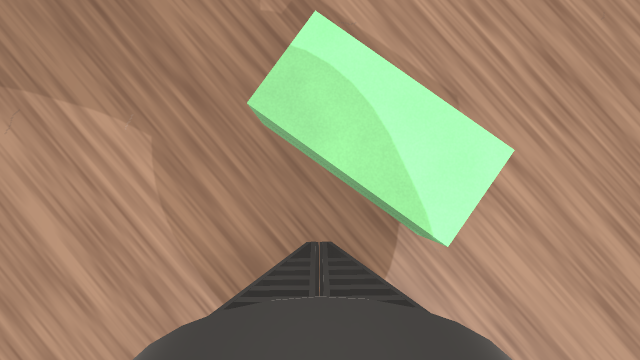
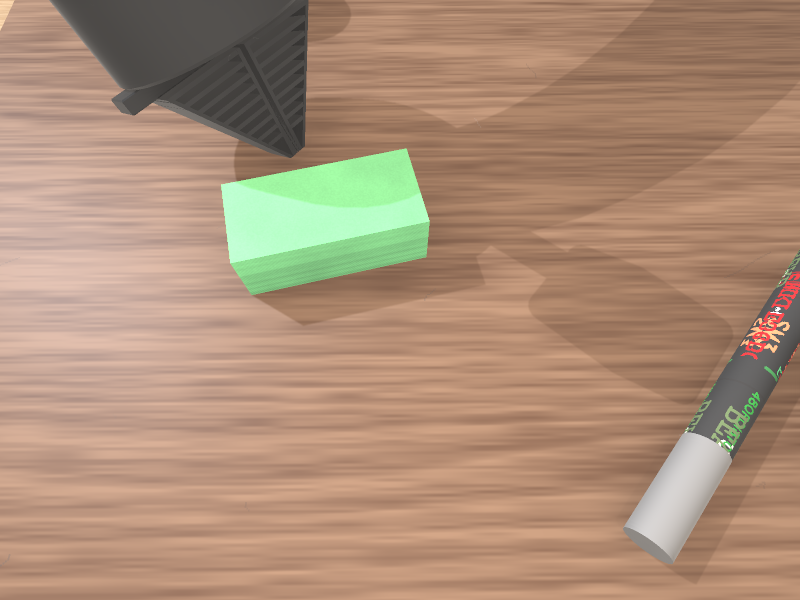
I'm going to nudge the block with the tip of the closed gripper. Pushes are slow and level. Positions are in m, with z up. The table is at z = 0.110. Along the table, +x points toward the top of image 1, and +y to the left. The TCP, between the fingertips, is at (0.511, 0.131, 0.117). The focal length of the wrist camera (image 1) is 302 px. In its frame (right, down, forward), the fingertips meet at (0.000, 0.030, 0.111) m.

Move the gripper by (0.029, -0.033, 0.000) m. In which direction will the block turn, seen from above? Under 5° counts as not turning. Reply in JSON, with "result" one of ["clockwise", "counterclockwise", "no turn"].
{"result": "counterclockwise"}
